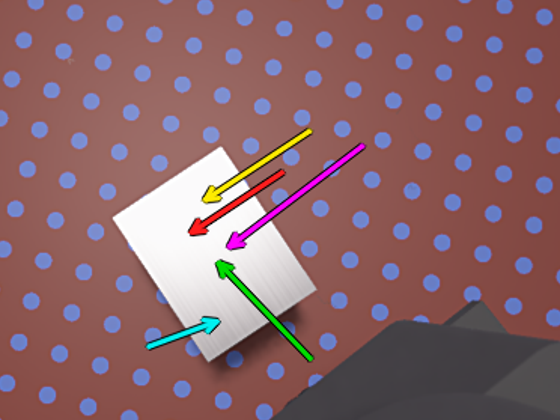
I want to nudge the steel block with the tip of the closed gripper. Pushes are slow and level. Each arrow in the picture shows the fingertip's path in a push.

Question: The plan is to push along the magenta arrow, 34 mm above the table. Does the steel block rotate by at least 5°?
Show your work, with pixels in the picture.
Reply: The push goes from (362, 146) to (229, 246).
In the picture, it goes mostly left.
The center of mass is at (214, 258).
The push's line passes through the center of mass.
Pushing left, through the center of mass, slides it with almost no turn.
Answer: No.
